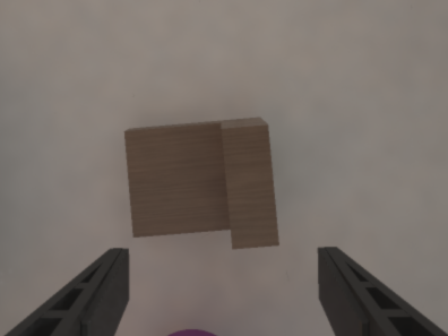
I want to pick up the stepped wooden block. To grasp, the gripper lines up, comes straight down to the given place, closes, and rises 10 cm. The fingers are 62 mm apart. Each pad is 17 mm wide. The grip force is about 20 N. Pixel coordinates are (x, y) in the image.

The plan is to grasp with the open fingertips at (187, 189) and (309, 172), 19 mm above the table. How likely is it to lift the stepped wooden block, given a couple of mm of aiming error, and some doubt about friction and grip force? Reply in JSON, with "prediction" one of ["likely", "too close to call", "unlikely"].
{"prediction": "likely"}
